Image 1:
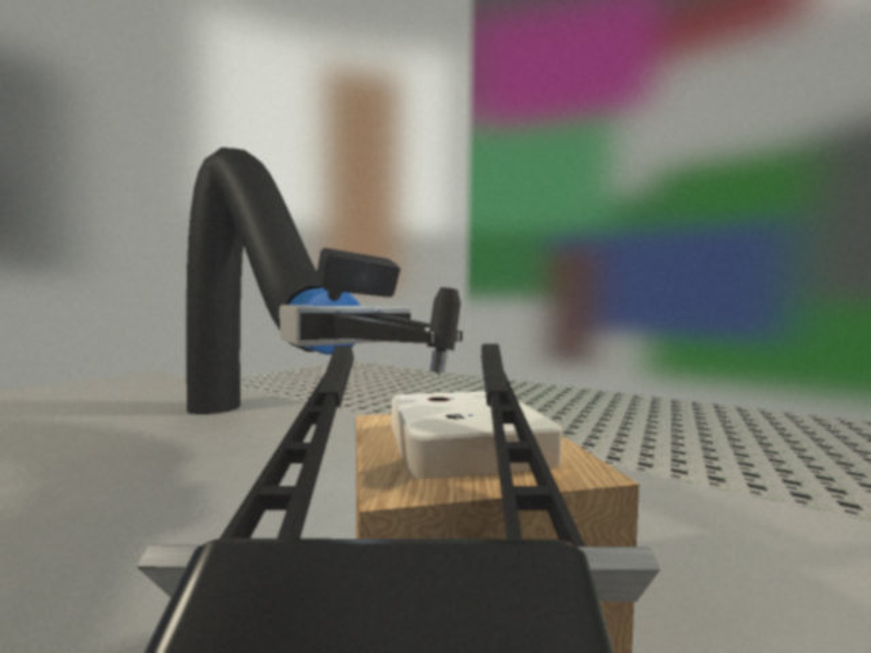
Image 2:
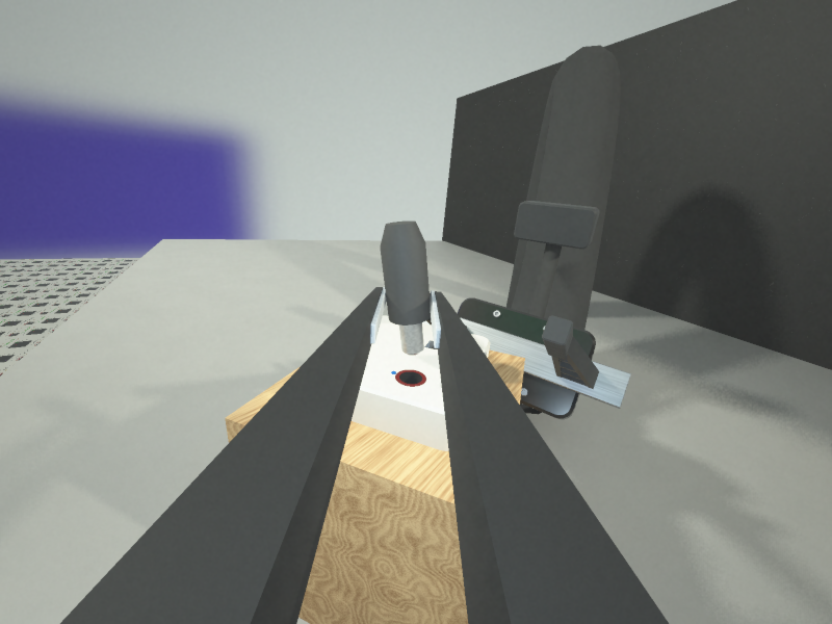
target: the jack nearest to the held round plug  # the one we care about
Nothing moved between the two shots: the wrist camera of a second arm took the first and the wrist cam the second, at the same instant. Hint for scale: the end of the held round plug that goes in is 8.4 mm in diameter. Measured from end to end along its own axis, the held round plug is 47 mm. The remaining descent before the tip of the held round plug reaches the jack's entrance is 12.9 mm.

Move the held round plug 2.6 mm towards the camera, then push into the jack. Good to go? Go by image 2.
Not yet. That move goes the wrong way. Swing the held round plug's rear end 9 deg right, pivoting on its lower end. Shift the held round plug 2.6 mm away from the camera. Then slide it straight in.
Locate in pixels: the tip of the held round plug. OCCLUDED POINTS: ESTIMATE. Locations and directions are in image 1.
(436,374)
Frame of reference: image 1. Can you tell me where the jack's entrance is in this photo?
(438,399)
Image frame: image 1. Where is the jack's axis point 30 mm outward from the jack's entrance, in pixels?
(439,343)
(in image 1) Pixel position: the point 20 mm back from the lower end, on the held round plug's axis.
(442,337)
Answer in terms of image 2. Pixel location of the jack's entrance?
(410,377)
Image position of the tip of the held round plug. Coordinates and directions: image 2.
(413,351)
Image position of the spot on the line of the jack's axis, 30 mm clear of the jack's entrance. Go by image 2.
(417,306)
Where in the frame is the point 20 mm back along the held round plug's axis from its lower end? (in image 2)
(408,301)
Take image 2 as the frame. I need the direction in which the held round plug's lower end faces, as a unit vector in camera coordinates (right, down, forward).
[0.08, 0.93, 0.36]
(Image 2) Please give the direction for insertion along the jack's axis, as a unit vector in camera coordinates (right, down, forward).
[-0.08, 0.93, 0.35]
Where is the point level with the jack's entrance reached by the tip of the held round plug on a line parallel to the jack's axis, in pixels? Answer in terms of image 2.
(410,381)
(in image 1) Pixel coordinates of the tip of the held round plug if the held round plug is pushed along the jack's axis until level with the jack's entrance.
(436,398)
